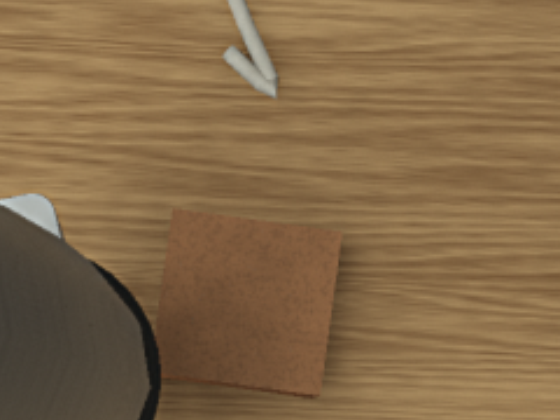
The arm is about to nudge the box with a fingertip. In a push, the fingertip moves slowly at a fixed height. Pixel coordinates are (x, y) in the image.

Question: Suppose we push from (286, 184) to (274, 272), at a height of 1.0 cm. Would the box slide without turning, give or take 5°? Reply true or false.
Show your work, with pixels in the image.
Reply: In the image, it goes mostly down.
The center of mass is at (243, 305).
The push's line passes right of the center of mass.
Pushing down, right of the center of mass, turns it clockwise.
Answer: false
